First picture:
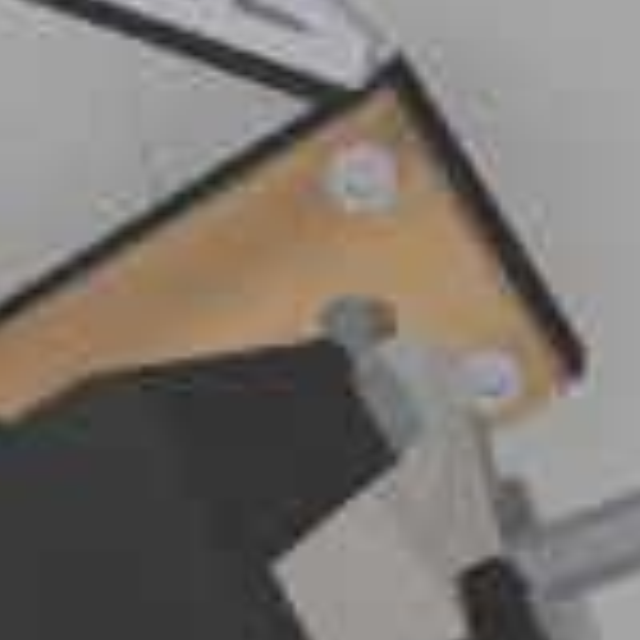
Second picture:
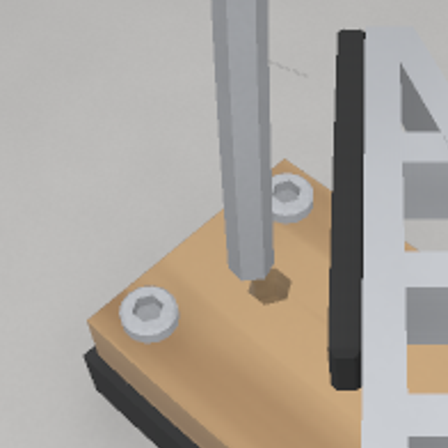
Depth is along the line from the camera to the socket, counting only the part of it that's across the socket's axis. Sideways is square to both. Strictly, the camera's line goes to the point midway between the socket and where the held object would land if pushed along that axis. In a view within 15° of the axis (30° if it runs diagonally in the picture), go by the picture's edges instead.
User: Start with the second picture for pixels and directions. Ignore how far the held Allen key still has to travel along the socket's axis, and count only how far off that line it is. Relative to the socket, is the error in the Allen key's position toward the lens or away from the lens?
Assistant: Toward the lens

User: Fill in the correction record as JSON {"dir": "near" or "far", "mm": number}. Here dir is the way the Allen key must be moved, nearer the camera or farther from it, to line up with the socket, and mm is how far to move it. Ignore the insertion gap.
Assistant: {"dir": "far", "mm": 2.3}

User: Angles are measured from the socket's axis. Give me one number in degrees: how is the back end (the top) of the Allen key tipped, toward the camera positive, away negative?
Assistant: -9°

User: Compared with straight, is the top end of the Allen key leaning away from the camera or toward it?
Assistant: Away

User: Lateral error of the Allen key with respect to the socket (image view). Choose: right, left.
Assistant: Left

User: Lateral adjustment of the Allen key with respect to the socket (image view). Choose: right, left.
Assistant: Right

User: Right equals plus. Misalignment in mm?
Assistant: -2.0 mm

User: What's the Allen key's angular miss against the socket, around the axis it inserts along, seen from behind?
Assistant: 10 degrees clockwise

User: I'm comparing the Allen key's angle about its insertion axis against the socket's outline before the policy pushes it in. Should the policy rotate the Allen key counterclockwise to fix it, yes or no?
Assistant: Yes.

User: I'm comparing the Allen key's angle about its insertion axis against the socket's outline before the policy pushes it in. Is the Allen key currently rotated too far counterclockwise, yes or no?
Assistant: No.
